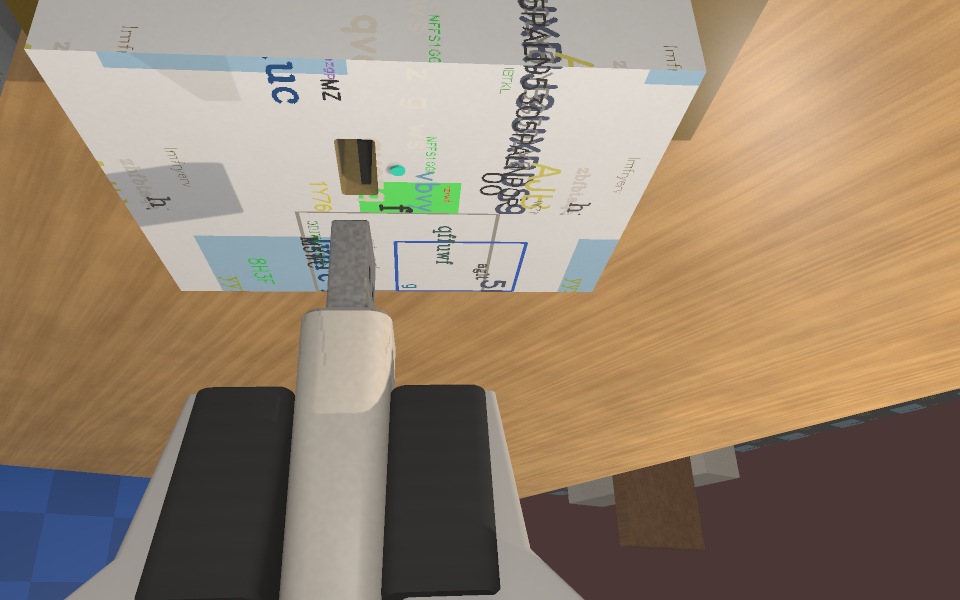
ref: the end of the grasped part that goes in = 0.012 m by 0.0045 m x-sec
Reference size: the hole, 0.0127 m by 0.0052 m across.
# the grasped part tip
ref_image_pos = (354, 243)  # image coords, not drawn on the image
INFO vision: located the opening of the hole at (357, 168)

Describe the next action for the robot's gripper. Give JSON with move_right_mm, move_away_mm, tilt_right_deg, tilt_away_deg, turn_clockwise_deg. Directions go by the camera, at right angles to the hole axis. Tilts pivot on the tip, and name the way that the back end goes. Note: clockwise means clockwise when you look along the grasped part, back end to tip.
{"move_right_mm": -0.1, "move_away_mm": -0.2, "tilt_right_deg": 0, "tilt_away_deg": 0, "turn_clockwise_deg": 1}
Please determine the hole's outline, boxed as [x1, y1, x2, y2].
[333, 138, 378, 195]
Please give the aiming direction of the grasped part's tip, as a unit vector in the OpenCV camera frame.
[-0.03, -0.91, 0.42]
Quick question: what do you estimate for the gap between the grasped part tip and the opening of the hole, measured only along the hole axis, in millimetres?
11 mm
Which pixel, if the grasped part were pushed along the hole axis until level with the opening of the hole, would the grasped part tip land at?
(357, 169)
